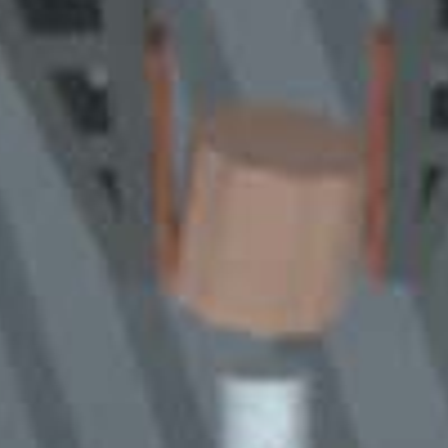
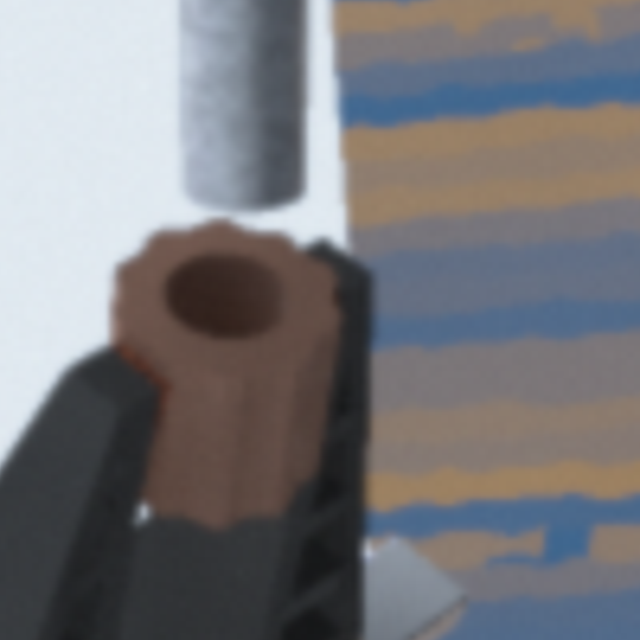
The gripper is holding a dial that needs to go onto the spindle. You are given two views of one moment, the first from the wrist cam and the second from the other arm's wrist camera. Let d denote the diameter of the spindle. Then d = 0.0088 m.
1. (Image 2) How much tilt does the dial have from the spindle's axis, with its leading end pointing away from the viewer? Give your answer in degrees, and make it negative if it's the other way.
-18

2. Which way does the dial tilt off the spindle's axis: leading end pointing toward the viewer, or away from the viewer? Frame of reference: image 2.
Toward

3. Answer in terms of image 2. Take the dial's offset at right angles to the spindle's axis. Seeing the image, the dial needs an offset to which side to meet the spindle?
The right

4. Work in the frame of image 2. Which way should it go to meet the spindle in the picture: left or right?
Right

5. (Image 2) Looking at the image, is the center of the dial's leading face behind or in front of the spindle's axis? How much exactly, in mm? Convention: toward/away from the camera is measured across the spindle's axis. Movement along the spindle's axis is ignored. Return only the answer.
0.1 mm behind

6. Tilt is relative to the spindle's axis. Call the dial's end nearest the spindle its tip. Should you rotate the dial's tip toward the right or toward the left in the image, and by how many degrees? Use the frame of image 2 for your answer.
Toward the left, 5°
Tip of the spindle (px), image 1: (265, 369)
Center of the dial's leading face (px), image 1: (256, 290)
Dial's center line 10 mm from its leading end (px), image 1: (274, 195)
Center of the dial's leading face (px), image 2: (226, 295)
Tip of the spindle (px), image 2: (244, 188)
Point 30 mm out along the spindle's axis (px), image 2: (247, 552)
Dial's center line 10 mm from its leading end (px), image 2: (216, 392)
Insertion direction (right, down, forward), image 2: [0.01, -0.90, -0.44]
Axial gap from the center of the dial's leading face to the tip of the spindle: 8.3 mm
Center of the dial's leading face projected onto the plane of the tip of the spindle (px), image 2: (225, 188)
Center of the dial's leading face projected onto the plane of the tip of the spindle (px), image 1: (257, 373)
